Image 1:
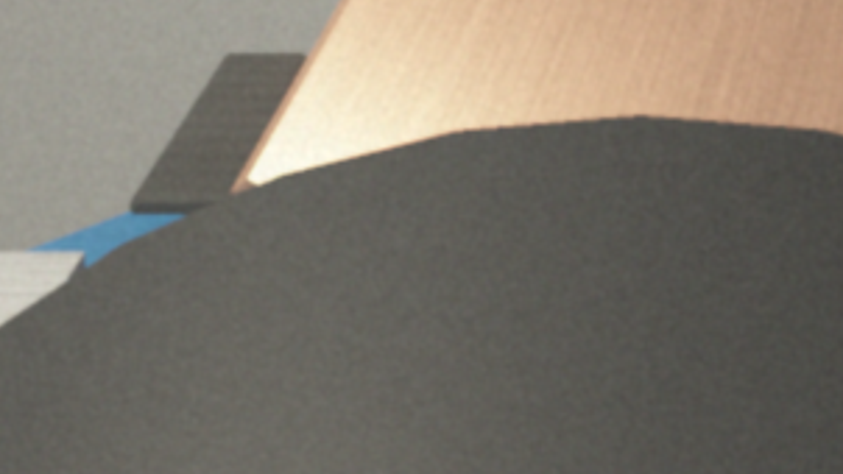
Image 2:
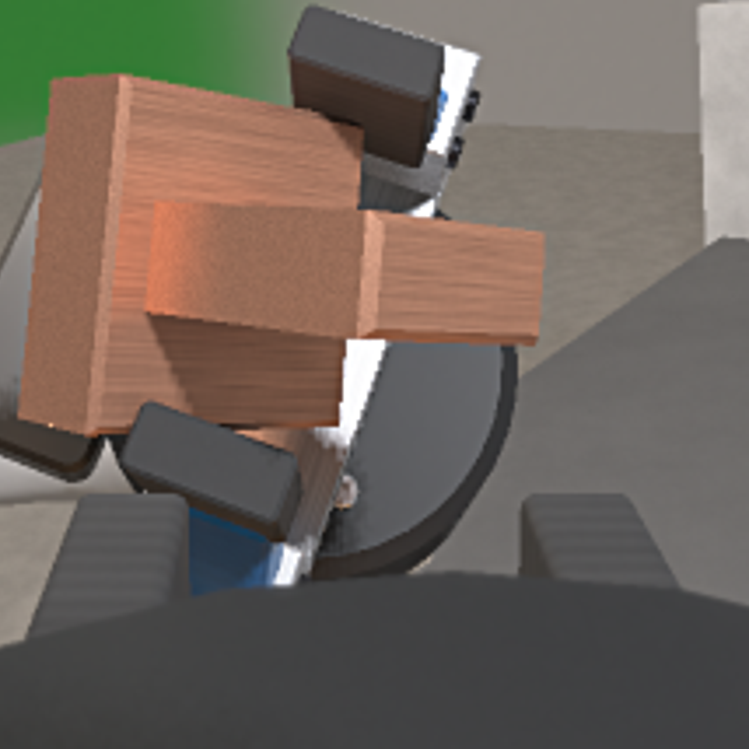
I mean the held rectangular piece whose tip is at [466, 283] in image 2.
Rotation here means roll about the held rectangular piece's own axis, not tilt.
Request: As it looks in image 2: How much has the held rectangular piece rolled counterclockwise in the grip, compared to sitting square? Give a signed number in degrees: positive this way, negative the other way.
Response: +22

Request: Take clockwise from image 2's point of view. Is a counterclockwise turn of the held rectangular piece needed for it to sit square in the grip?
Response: no

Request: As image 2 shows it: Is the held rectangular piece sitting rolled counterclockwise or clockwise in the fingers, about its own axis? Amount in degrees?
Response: counterclockwise, 22 degrees
